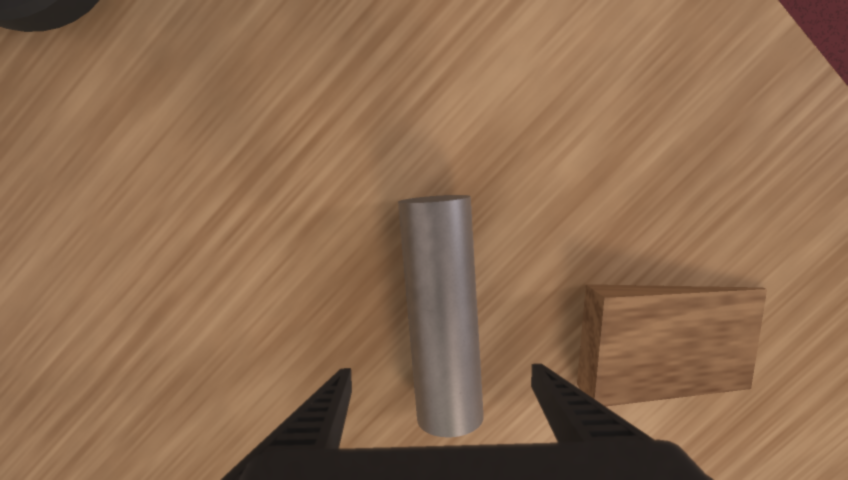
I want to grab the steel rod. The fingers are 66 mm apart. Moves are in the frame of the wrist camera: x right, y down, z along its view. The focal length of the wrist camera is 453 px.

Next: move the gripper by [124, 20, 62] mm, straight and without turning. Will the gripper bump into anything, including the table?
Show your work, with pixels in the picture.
Path of the gripper's tip: [441, 377] to [682, 379]
Height above the table: 68 mm to 14 mm
After 124 mm, a finger hits the wedge at [595, 392].
Answer: Yes.
